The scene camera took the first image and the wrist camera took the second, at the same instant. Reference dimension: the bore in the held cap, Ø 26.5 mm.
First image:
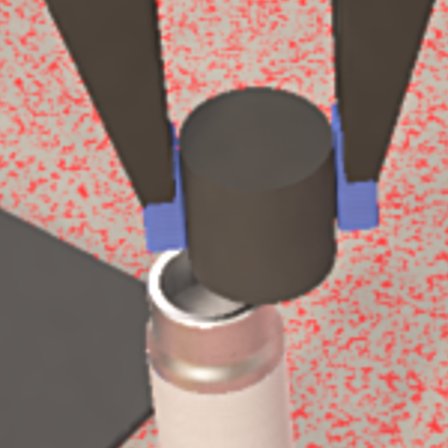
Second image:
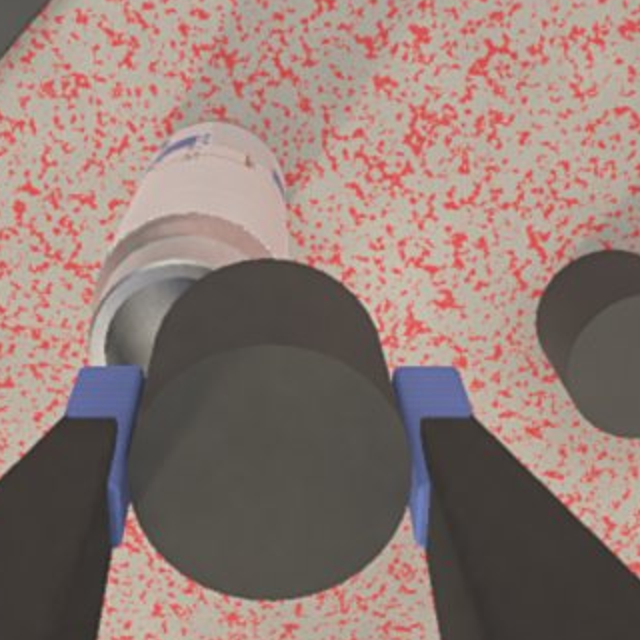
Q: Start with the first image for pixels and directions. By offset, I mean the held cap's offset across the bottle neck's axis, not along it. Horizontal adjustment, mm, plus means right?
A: -11 mm
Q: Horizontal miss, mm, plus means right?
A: 11 mm
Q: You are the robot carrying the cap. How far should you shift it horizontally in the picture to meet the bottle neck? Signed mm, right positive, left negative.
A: -11 mm
